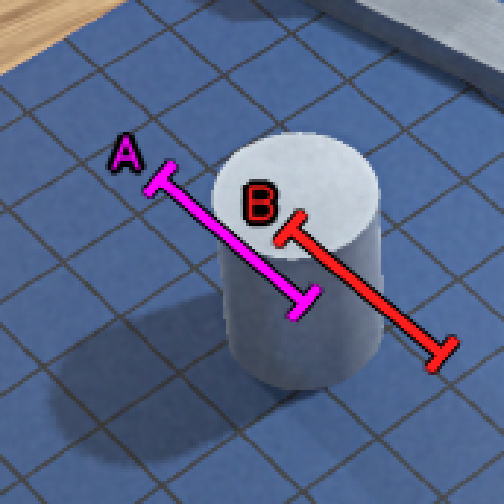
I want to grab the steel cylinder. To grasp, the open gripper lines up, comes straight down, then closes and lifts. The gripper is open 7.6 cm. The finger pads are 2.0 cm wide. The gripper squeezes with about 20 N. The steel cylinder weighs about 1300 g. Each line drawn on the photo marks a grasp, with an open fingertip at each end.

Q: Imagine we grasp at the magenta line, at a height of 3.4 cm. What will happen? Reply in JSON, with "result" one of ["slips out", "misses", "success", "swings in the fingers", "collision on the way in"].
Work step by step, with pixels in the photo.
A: Open fingertips: [159, 179] and [304, 303]
Way in: a finger hits the steel cylinder at [324, 220].
Answer: {"result": "collision on the way in"}
